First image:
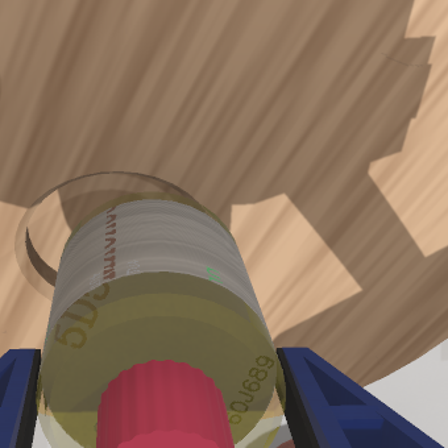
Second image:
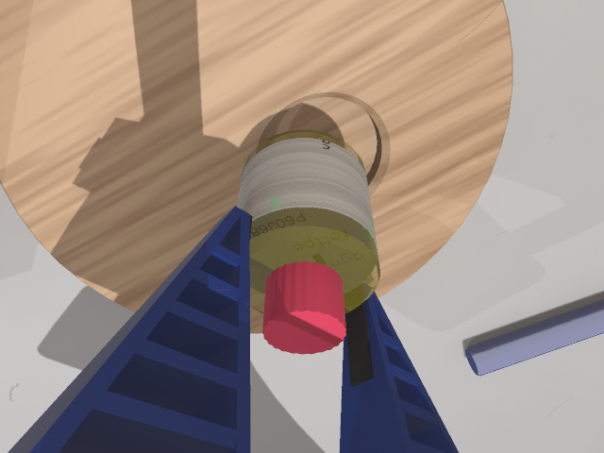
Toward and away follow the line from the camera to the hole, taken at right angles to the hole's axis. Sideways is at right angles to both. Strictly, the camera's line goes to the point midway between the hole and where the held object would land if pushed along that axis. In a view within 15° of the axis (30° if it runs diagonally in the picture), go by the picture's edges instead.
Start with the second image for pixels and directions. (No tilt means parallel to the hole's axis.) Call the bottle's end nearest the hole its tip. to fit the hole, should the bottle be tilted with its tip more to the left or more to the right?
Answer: left
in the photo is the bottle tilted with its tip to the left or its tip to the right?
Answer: right
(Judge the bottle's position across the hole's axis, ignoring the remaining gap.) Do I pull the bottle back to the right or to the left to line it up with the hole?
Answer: right
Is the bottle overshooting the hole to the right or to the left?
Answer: left
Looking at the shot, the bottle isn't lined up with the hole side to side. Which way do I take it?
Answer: Right
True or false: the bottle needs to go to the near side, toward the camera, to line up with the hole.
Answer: False
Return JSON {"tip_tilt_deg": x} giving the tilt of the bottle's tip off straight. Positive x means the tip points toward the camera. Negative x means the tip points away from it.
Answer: {"tip_tilt_deg": 9}
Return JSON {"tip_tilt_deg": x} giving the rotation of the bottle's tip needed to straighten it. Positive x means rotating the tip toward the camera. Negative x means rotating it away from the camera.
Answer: {"tip_tilt_deg": -9}
